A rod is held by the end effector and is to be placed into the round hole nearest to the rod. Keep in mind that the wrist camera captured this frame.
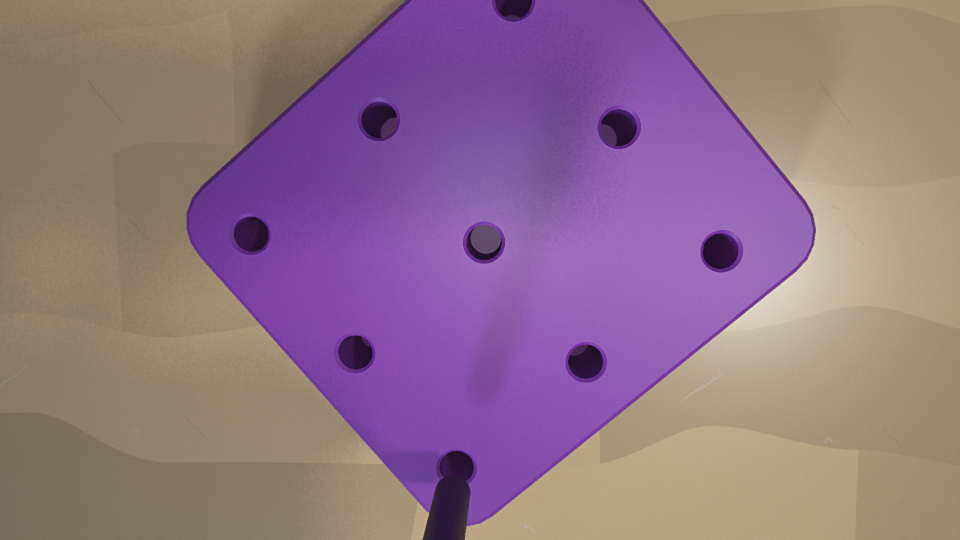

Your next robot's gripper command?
It's lined up and straight, so push it straight in.
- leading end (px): (452, 492)
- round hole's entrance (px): (456, 468)
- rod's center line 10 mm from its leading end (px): (447, 518)
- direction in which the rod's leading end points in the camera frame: [0.04, -0.09, 0.99]
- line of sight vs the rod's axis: 26°
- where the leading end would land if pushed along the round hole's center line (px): (456, 468)
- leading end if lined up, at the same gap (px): (452, 492)
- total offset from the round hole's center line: 0.0 cm
